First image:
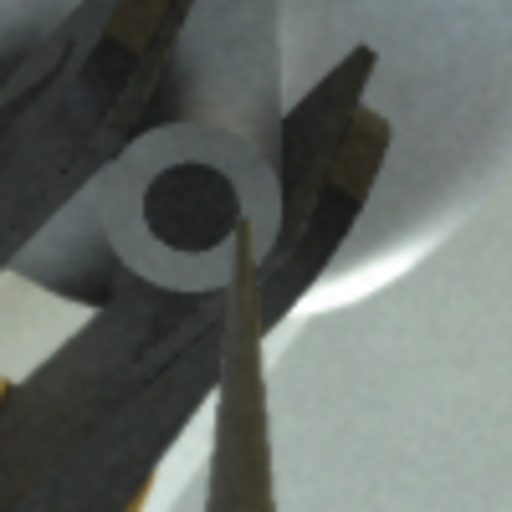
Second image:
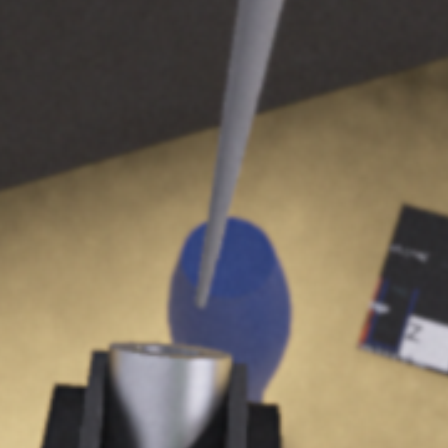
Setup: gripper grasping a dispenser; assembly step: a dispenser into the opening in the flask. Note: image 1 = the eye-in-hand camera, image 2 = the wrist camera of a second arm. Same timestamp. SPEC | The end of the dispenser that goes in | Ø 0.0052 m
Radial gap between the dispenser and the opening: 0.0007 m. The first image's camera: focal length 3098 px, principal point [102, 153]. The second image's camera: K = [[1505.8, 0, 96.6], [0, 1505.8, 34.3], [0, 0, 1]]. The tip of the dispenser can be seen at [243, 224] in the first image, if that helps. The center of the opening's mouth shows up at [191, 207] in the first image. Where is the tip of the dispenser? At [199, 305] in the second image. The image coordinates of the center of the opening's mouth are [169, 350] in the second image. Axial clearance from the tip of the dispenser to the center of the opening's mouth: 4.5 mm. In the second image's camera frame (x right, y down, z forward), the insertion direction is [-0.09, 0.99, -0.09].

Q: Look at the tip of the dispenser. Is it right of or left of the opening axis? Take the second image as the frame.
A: right

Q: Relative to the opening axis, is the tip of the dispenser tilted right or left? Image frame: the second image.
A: left

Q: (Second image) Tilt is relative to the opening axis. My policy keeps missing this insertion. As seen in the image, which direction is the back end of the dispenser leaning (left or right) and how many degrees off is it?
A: Right, 7 degrees

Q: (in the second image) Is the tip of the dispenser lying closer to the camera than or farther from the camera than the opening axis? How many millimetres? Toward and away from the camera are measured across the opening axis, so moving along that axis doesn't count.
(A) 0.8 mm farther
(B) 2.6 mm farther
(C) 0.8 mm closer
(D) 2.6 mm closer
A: B

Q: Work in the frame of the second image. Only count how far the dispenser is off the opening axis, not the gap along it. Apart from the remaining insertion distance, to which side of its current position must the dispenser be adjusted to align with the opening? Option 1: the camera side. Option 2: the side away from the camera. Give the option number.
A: 1

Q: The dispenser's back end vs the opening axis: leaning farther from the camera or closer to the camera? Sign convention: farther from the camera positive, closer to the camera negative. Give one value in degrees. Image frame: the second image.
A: -9

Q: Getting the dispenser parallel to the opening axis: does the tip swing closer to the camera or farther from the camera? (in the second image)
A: closer
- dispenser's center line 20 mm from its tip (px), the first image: [241, 399]
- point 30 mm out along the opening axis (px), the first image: [179, 388]
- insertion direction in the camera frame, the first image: [0.05, -0.34, 0.94]
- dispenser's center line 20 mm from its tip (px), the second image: [237, 114]
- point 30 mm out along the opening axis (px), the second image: [193, 53]
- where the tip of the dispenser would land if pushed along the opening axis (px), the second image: [196, 350]
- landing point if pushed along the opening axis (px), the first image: [244, 200]

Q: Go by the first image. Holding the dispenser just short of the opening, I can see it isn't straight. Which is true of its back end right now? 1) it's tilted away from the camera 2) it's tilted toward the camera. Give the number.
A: 1
